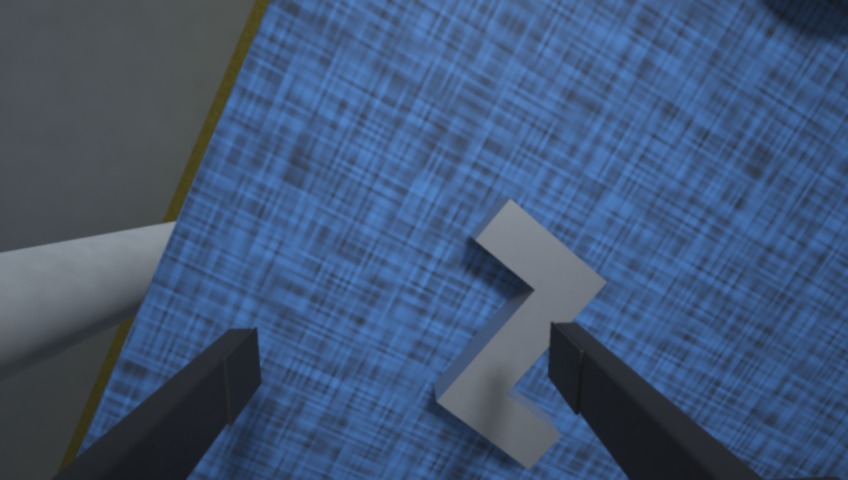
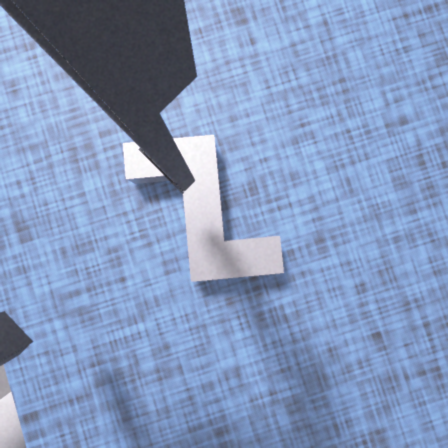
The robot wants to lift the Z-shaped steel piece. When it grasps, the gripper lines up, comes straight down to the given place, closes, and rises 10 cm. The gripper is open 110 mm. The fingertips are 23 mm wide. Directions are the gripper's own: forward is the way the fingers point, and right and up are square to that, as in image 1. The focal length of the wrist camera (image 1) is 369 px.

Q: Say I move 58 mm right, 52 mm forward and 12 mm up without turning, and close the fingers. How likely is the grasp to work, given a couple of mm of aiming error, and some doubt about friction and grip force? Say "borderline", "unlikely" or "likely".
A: likely
